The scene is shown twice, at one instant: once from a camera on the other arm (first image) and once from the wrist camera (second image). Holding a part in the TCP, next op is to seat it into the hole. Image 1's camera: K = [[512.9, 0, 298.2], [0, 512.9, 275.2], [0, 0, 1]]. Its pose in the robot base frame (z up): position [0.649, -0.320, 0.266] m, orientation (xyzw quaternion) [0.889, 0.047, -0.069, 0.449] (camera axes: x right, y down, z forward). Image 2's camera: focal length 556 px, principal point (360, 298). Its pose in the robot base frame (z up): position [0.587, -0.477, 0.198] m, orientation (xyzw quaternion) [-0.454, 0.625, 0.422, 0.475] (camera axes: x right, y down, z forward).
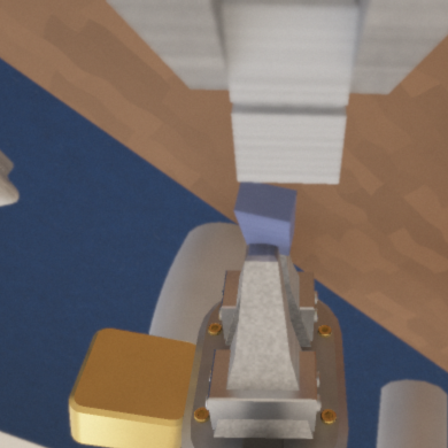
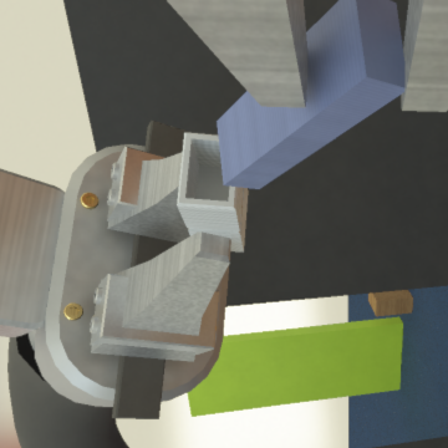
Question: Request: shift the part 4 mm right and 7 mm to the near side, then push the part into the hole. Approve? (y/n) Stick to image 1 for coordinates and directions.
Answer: No. Swing the part's back end 29.8° to the near side, pivoting on its tip. Roll it 11.0° clockwise, as seen from its back end. Then make that move, and guide it straight in.
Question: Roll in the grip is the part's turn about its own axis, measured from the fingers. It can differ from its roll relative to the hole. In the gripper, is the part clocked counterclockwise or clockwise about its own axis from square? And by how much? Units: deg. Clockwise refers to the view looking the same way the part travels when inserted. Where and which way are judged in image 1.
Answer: Counterclockwise, 10.9°
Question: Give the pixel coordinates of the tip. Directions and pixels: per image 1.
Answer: (265, 200)
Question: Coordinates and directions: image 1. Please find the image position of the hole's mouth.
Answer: (288, 161)
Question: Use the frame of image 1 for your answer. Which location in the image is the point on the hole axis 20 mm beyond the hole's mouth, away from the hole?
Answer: (287, 243)
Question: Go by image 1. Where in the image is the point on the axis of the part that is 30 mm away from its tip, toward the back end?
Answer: (270, 234)
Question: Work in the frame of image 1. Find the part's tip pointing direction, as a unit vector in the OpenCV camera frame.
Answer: [0.02, -0.14, -0.99]
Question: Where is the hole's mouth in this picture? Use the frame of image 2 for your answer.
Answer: (209, 169)
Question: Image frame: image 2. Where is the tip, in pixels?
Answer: (238, 155)
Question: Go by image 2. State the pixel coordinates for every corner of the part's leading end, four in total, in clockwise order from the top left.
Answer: (216, 121), (252, 127), (259, 189), (223, 185)
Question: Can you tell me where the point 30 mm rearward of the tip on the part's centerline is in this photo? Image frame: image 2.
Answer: (345, 68)
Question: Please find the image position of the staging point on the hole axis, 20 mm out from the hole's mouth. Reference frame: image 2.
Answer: (194, 112)
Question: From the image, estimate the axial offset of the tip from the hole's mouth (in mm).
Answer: 15 mm
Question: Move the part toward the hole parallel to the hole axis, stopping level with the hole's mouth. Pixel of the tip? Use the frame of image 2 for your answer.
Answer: (243, 193)
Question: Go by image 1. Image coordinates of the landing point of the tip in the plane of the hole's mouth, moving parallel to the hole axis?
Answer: (263, 133)
